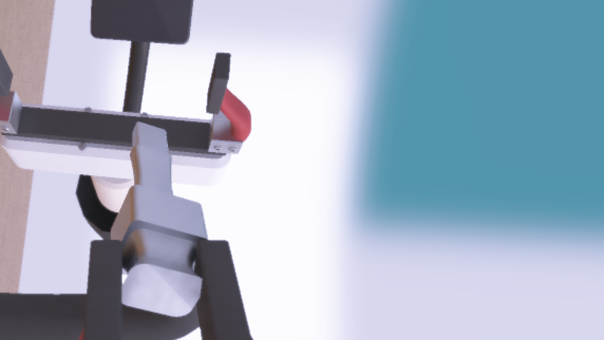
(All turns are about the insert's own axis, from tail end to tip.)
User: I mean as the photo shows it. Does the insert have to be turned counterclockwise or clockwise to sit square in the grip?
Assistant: counterclockwise
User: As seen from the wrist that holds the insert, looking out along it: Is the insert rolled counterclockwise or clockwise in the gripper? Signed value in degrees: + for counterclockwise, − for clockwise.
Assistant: -19
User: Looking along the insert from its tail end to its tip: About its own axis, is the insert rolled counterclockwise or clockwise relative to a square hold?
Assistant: clockwise
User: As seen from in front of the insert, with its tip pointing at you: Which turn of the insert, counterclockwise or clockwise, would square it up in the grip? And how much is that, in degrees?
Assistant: 19 deg clockwise
